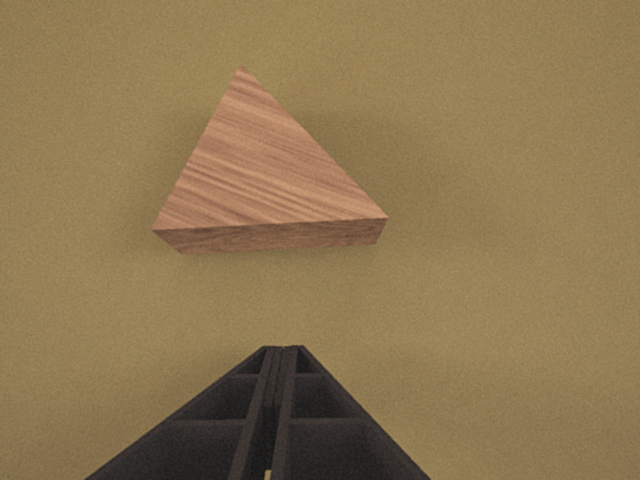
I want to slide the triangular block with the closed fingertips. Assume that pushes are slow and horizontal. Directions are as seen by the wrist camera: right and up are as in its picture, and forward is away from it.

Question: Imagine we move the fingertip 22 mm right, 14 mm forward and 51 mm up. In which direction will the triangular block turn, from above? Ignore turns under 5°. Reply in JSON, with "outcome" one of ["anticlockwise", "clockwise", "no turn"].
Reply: {"outcome": "anticlockwise"}

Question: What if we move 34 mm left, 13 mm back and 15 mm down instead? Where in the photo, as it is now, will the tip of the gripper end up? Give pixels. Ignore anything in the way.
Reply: (151, 442)
